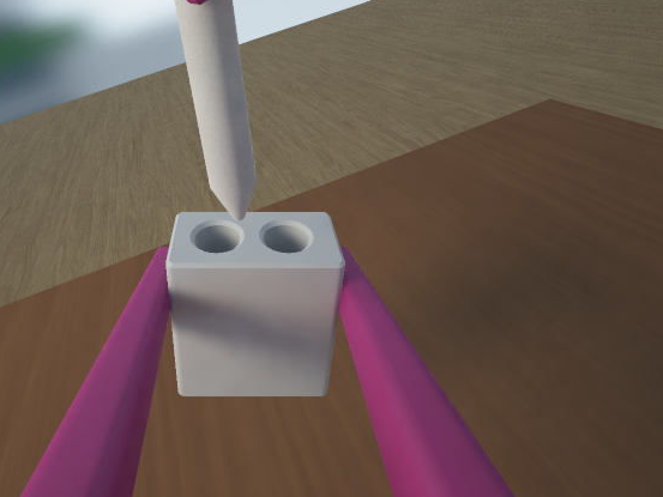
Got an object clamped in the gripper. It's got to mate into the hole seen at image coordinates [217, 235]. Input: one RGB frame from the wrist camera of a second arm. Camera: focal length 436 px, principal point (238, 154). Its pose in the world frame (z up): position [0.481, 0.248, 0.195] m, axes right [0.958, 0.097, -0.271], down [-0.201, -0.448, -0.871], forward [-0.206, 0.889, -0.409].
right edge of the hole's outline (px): (240, 235)
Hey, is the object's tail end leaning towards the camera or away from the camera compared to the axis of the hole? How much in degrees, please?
away, 1 degree
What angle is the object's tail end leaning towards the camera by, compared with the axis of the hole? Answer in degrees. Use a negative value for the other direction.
-1
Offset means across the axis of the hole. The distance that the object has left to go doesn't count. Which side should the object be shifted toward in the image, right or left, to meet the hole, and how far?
Left, 6.2 mm
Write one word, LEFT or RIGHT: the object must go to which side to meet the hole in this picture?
LEFT
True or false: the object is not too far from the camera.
True
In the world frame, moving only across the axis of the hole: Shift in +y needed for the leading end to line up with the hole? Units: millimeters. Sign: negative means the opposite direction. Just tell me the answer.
9.1
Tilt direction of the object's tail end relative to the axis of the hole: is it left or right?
left
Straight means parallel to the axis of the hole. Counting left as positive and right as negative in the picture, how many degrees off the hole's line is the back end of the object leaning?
8°
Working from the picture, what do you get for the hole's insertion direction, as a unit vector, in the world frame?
[-0.27, 0.00, -0.96]
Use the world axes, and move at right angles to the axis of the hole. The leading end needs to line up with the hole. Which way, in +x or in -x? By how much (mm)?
-x, 7.1 mm
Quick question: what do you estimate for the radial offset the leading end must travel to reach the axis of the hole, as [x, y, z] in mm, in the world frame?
[-7.1, 9.1, 2.0]
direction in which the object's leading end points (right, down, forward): [0.13, 0.89, 0.44]
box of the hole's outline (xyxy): [194, 222, 240, 250]
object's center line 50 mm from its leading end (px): (207, 25)
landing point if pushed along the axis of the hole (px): (239, 257)
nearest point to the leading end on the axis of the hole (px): (216, 197)
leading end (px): (239, 217)
